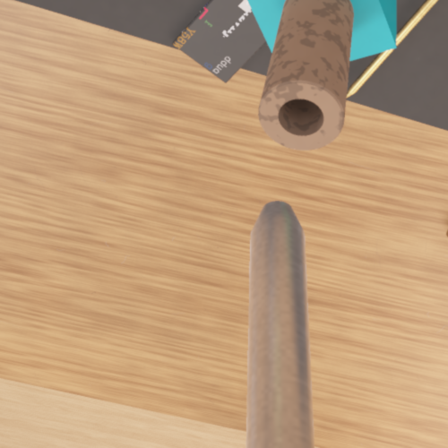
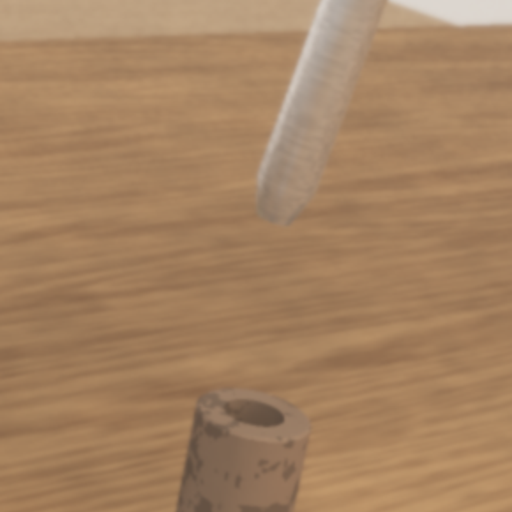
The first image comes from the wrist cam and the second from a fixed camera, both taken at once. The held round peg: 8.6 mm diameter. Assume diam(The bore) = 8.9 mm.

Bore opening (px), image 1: (300, 117)
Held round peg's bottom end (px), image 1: (277, 211)
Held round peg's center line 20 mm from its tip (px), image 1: (278, 317)
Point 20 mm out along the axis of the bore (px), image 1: (289, 185)
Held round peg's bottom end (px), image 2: (273, 218)
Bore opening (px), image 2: (254, 412)
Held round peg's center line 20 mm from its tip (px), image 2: (321, 87)
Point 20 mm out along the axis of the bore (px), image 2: (279, 284)
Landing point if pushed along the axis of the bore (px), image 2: (236, 407)
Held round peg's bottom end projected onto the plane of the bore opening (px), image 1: (295, 106)
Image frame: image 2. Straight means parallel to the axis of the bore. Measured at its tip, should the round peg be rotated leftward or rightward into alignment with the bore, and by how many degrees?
Rightward, 9°
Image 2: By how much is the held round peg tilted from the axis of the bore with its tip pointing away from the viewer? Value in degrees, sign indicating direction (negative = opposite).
-3
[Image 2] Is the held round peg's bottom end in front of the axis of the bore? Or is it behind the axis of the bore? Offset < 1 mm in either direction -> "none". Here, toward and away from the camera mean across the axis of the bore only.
none
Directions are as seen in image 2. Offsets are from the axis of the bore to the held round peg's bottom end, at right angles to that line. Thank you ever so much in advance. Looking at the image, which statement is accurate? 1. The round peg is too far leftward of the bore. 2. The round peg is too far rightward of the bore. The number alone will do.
1
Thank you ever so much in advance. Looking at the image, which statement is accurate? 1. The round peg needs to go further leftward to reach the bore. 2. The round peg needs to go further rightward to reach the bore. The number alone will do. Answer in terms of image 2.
2
